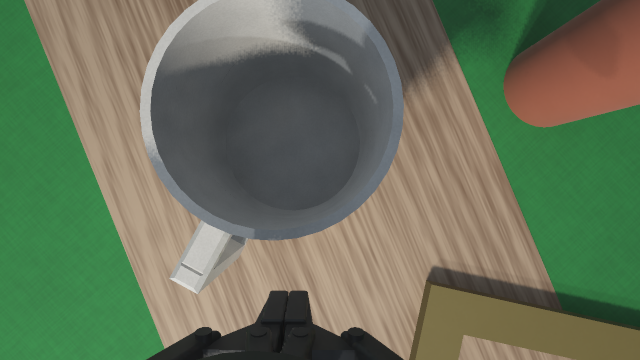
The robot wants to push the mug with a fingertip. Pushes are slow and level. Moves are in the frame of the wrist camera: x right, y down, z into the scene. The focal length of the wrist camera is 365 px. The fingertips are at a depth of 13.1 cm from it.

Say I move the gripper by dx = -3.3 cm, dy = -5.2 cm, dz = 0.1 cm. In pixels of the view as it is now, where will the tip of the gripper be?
[197, 170]

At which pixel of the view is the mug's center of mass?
[281, 144]

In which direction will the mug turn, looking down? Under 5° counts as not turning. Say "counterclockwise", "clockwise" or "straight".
clockwise

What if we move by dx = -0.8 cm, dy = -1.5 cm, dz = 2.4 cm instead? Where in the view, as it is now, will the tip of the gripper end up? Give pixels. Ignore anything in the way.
[275, 258]

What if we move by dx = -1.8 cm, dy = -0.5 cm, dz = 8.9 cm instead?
[272, 251]

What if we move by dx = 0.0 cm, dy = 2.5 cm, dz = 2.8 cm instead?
[294, 348]

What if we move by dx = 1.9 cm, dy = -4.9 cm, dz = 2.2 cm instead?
[338, 177]

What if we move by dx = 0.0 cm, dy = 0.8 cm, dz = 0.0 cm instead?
[289, 335]

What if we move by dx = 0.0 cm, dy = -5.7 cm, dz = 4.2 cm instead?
[296, 161]

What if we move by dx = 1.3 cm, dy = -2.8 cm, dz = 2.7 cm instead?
[324, 225]

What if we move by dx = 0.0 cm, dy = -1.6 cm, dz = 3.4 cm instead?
[295, 252]
